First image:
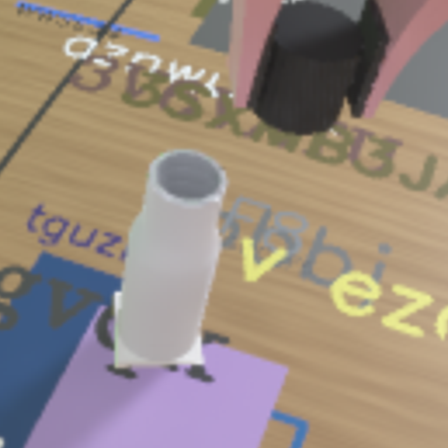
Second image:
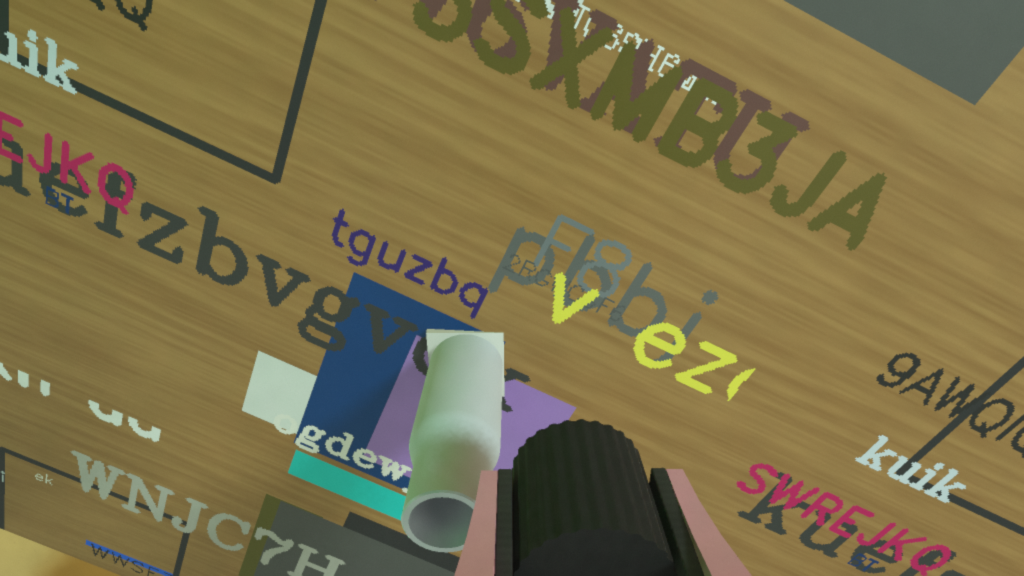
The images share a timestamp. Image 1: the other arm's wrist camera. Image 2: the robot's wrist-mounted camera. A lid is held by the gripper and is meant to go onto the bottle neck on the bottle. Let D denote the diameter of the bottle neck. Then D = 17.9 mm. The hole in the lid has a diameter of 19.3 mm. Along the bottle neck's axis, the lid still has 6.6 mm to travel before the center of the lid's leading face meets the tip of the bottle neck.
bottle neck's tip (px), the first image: (188, 176)
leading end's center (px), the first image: (293, 102)
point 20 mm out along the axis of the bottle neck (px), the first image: (201, 110)
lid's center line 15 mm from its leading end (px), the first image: (307, 54)
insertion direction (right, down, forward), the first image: [-0.21, 0.60, 0.77]
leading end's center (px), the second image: (576, 471)
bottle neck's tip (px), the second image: (444, 523)
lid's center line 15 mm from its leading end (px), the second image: (587, 543)
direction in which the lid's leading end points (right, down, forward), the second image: [0.00, -0.42, 0.91]
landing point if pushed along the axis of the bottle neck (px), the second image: (572, 445)
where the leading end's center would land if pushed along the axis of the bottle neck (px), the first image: (287, 122)
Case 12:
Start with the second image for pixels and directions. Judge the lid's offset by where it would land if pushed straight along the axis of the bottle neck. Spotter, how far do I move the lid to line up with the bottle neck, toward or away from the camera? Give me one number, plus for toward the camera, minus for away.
-20.9 mm
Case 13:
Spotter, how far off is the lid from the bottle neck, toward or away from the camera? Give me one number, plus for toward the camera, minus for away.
+20.9 mm
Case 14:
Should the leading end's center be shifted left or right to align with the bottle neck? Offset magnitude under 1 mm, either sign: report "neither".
left
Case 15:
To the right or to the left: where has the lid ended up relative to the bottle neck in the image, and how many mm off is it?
To the right, 25.3 mm
